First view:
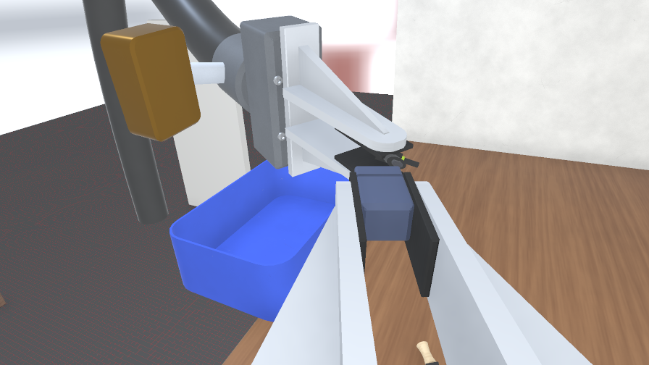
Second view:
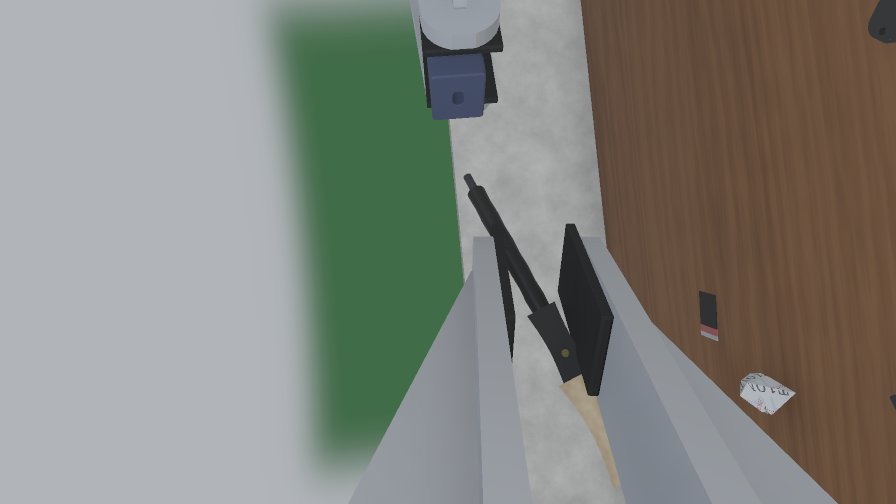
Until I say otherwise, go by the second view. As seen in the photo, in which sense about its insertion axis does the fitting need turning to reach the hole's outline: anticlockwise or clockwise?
clockwise
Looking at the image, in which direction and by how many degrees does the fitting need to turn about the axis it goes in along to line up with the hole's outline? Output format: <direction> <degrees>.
clockwise 17
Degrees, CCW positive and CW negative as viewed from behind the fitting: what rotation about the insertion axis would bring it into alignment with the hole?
-17°
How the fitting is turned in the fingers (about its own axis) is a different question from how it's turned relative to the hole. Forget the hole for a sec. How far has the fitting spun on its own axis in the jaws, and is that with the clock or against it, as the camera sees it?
16 degrees against the clock
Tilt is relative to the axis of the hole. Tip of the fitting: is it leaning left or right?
Left.
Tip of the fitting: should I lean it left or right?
Right.
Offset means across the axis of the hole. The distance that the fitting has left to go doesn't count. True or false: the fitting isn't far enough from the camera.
False
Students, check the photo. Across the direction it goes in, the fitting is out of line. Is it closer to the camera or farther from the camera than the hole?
Farther
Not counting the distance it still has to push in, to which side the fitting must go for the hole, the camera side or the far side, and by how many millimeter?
To the camera side, 10.0 mm.
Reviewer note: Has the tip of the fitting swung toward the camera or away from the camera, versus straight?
The tip has swung 7° toward the camera.
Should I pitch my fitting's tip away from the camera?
Yes.
